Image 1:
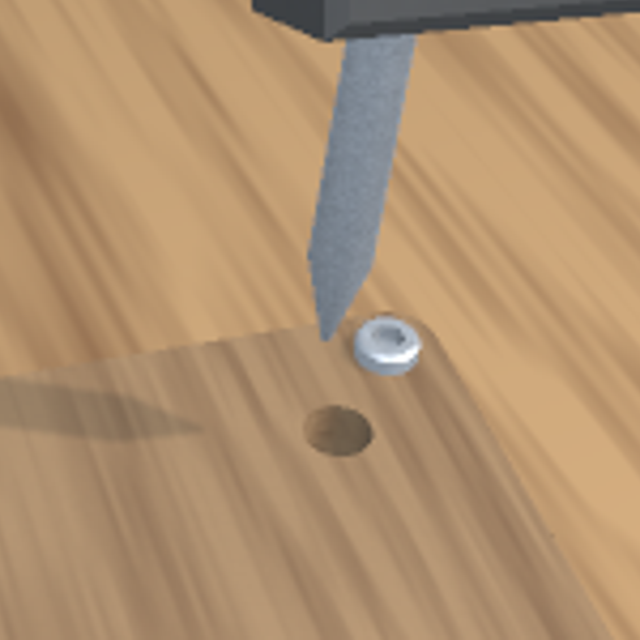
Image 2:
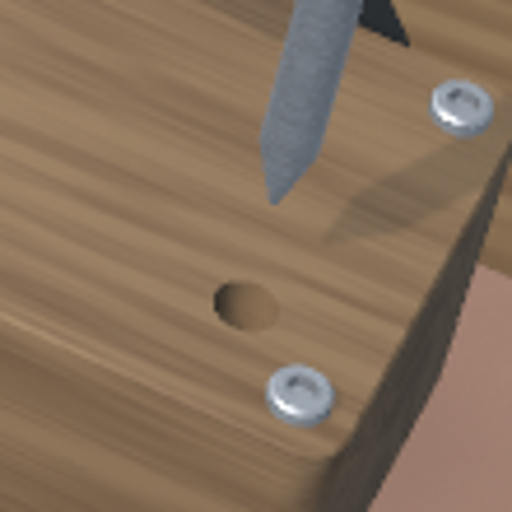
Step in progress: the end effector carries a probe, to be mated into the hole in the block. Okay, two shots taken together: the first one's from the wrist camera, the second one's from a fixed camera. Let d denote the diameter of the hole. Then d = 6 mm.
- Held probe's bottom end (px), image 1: [325, 338]
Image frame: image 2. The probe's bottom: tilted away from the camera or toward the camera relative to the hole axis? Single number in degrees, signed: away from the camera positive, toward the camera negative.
+1.7
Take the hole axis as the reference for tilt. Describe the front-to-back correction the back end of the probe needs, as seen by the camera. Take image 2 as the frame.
Leaning away from the camera
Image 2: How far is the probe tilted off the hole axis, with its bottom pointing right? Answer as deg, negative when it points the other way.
+0.3
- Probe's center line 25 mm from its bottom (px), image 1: [374, 76]
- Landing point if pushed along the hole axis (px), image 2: [250, 282]
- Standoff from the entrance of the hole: 11 mm
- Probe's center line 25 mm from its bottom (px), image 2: [326, 12]
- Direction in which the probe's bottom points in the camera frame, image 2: [-0.06, 0.73, 0.68]
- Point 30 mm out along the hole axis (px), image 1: [384, 130]
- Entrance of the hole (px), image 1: [337, 430]
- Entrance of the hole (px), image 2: [246, 306]
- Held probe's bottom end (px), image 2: [273, 202]
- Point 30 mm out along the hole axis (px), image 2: [312, 77]
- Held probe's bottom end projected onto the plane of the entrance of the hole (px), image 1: [309, 443]
